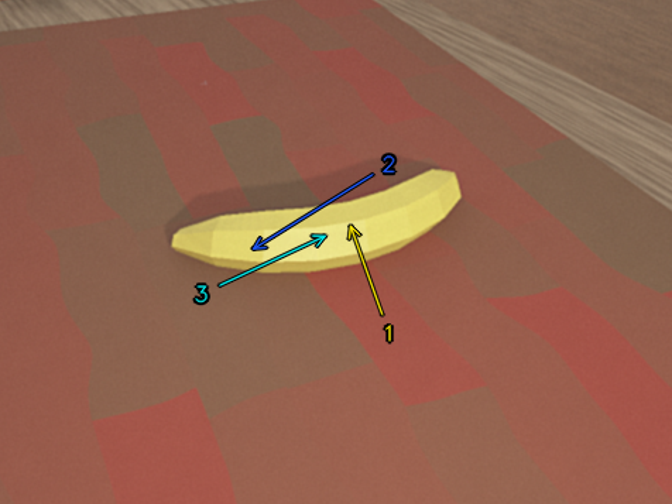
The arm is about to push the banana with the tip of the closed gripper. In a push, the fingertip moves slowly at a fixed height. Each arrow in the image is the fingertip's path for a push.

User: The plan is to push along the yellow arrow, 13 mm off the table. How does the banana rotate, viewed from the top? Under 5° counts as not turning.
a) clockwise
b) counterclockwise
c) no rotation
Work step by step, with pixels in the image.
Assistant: The push goes from (382, 314) to (350, 226).
In the image, it goes mostly up.
The center of mass is at (346, 224).
The push's line passes through the center of mass.
Pushing up, through the center of mass, slides it with almost no turn.
Answer: c
